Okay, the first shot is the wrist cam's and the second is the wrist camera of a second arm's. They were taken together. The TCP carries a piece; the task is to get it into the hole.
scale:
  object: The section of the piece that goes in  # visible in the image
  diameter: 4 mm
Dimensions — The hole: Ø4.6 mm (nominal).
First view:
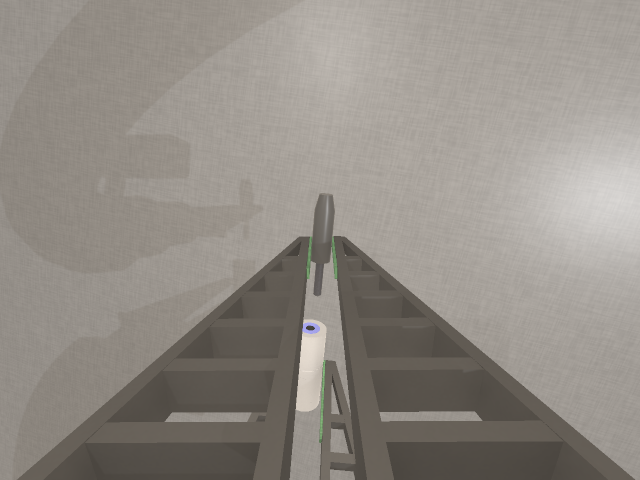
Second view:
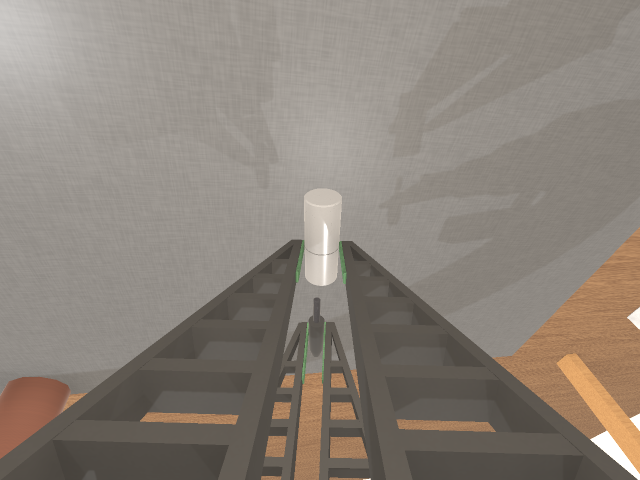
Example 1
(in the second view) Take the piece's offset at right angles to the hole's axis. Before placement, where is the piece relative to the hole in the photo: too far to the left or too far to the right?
It's too far to the left.

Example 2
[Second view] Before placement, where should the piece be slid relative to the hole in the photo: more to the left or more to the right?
It should be slid more to the right.

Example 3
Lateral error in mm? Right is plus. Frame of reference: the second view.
-1.9 mm
